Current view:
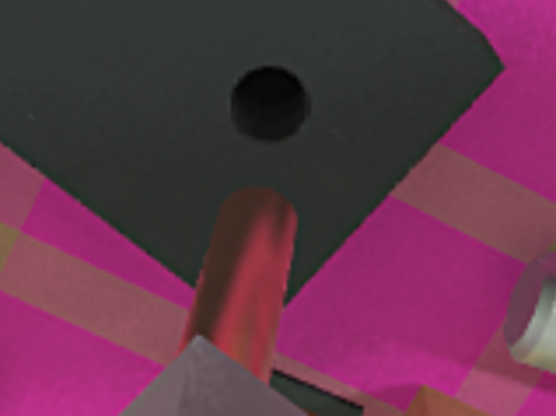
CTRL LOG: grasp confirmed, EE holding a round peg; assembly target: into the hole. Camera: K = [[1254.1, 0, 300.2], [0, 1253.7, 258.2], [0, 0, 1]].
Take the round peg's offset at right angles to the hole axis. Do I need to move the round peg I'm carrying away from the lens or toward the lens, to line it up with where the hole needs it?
I need to move it toward the lens.
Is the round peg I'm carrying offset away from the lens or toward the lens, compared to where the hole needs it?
It's offset away from the lens.
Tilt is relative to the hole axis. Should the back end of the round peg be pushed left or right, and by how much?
Right, 4°
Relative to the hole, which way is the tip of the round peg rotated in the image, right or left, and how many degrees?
Right, 4 degrees
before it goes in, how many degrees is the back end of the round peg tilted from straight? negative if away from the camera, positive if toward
-7°
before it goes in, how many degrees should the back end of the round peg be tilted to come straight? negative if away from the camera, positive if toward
+7°
